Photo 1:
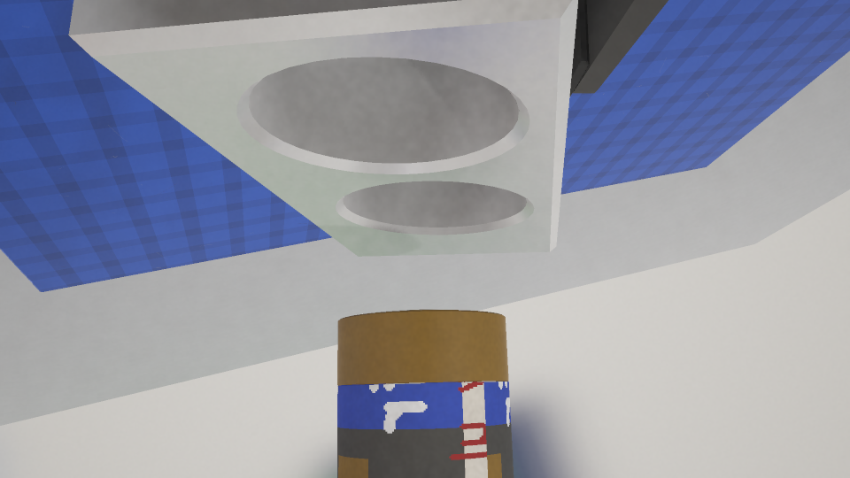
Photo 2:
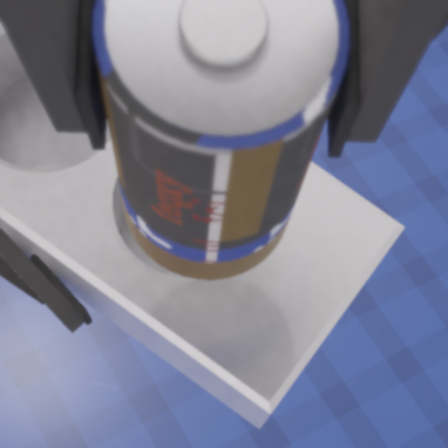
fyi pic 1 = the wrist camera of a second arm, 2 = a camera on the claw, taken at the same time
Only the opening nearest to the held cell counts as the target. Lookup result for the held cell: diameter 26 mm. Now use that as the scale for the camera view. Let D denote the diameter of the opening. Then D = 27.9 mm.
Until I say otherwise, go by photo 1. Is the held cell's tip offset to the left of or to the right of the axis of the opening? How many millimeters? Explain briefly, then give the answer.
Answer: Tip at [421, 318], opening at [434, 211]
Gap along the axis ≈ 15.6 mm
Pushed straight in, it lands at [422, 221]
Its miss has a component of 11.6 px left
Scale that way ≈ 6.37 px/mm
Offset = 11.6 / 6.37 = 1.8 mm
Final answer: left, 1.8 mm

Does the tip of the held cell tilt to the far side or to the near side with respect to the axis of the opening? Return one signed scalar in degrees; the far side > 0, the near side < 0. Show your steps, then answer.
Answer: If it were straight, the held cell would be seen about 84° from end-on
It's seen about 84° from end-on
Its back end leans 84 - 84 = 0°
Final answer: 0

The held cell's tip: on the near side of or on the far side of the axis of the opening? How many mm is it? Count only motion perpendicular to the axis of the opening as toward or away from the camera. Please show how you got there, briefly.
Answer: Photo 1: tip at [421, 318], opening at [434, 211]
Photo 2: tip at [207, 200], opening at [192, 199]
Let g be the gap along the axis, d the offset away from photo 1's camera, and s the offset to the right in photo 1
s ≈ -1.8 mm
In photo 1 it looks 16.6 mm out along the axis: 0.96 g + 0.27 d = 16.6
In photo 2 it looks -0.2 mm out along the axis: 0.33 g - 0.72 d + 0.61 s = -0.2
Solving: g = 15.6 mm, d = 5.9 mm
Final answer: far side, 5.9 mm
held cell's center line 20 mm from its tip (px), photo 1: [424, 452]
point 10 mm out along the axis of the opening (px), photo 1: [434, 276]
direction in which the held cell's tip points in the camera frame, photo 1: [-0.03, -0.98, 0.22]
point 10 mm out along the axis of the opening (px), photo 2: [191, 179]
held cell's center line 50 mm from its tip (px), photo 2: [223, 27]
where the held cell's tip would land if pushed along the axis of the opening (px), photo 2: [208, 230]

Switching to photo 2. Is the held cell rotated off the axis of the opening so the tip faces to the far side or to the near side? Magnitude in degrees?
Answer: near side, 1°

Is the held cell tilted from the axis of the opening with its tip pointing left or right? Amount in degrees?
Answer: left, 2°

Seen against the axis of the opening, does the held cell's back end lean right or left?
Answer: right
